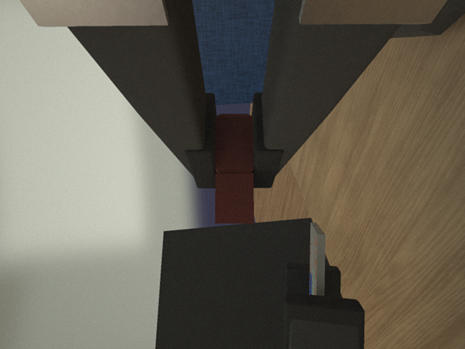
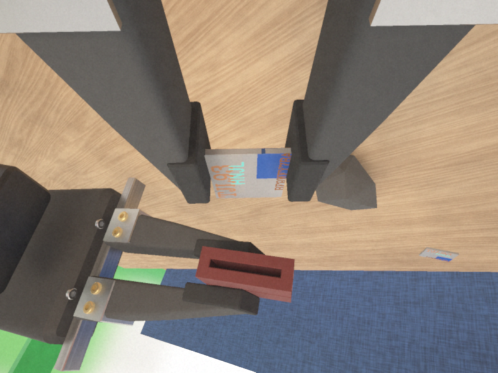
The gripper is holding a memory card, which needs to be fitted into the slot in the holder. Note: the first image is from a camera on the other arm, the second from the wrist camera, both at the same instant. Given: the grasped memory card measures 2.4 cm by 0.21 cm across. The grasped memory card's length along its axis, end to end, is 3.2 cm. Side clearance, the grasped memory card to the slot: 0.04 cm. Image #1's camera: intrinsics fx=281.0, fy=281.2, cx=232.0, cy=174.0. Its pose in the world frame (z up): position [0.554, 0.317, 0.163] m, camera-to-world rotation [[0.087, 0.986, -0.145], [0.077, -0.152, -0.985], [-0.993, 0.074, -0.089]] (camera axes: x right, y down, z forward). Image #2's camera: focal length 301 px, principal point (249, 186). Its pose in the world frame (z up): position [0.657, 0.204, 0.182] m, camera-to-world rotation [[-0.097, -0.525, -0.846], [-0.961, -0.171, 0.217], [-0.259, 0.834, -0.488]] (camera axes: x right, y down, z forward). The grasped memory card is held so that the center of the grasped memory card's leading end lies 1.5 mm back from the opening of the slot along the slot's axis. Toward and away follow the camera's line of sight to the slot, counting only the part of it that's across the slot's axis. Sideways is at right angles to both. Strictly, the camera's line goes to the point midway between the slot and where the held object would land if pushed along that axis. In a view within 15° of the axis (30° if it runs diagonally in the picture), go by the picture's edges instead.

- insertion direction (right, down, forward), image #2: [0.12, 0.45, 0.88]
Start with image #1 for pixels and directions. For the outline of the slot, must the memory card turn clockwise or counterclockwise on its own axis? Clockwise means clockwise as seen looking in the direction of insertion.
clockwise
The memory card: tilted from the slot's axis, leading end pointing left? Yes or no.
no
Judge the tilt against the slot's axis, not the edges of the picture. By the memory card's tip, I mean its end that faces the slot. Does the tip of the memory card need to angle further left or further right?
Further left
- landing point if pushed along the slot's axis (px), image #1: (316, 222)
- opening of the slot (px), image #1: (234, 222)
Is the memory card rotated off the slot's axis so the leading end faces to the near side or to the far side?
near side
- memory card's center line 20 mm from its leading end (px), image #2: (248, 171)
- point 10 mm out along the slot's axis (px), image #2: (240, 260)
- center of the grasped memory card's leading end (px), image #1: (317, 227)
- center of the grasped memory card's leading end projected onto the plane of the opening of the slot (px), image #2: (249, 197)
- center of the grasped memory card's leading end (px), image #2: (248, 195)
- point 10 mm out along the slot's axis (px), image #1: (234, 253)
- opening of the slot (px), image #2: (244, 267)
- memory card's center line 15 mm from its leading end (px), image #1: (316, 275)
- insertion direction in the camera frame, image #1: [0.00, -0.99, 0.15]
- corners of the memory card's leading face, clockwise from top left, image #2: (216, 193), (280, 192), (281, 197), (216, 198)
